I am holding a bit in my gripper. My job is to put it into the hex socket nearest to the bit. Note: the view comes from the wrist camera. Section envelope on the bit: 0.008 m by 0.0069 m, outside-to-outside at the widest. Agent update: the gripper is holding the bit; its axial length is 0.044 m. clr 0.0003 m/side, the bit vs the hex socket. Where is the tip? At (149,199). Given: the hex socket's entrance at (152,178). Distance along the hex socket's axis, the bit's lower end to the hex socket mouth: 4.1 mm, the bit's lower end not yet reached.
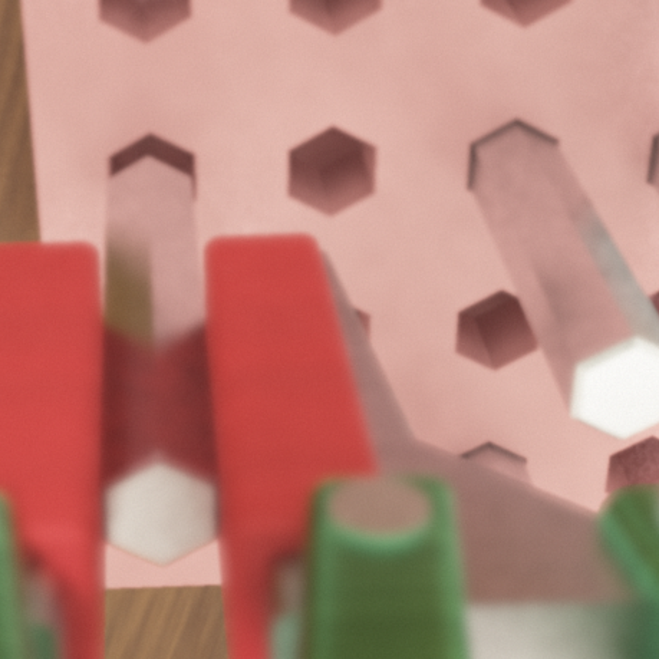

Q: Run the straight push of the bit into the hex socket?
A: Not yet. Tilt the bit's tail end 2.6° farther from the camera, pivoting on its tip. Then slide it straight in.
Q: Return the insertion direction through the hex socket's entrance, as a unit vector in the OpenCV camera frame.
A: [0.00, -0.49, 0.87]
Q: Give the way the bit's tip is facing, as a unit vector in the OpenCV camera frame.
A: [-0.01, -0.45, 0.89]
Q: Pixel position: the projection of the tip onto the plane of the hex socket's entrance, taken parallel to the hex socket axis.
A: (149,177)
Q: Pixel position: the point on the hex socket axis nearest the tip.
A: (152,200)
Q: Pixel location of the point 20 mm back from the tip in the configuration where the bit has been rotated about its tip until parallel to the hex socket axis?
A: (152,324)
